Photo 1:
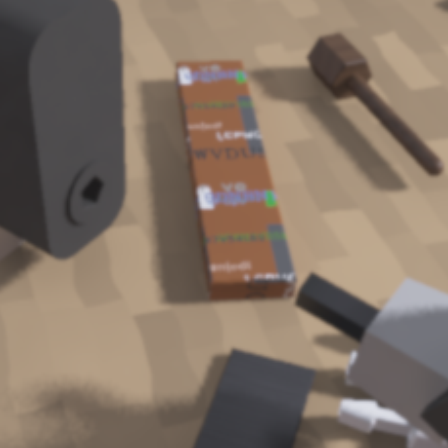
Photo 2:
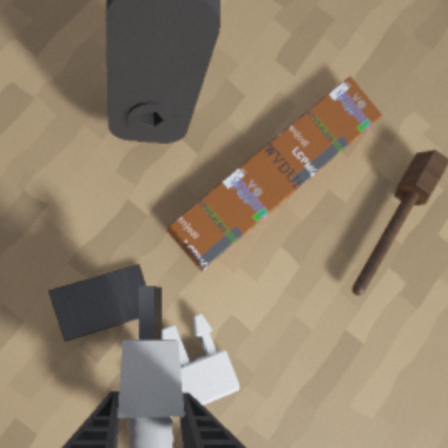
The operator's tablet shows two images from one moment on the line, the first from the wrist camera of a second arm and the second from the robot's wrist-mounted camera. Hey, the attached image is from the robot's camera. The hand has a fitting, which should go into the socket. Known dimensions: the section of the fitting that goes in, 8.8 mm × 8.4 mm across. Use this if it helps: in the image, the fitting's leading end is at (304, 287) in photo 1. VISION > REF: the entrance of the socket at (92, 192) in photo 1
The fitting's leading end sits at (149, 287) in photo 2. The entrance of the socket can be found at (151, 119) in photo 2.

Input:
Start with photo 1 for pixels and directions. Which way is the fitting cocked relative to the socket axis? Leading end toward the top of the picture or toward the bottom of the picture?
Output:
up
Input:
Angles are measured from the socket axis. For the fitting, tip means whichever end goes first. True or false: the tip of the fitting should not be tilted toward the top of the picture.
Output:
True
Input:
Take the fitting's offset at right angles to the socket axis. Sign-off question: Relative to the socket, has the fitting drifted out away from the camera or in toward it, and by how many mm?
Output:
In toward the camera, 3.6 mm
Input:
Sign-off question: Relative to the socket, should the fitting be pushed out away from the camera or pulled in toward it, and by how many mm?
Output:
Out away from the camera, 3.6 mm
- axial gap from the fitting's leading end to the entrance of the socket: 0.0642 m
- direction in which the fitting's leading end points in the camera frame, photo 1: [-0.80, -0.52, 0.29]
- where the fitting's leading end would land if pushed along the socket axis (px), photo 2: (151, 111)
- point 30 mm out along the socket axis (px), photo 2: (150, 197)
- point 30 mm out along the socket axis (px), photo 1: (184, 240)
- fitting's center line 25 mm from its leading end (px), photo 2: (149, 358)
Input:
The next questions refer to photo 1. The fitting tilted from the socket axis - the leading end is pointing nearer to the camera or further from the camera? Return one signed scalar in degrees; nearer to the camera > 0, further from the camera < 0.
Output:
5
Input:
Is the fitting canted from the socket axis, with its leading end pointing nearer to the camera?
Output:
yes
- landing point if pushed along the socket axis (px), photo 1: (90, 178)
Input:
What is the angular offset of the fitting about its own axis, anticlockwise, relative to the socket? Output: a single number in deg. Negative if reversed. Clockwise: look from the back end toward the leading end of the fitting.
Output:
3
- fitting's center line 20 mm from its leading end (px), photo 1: (381, 331)
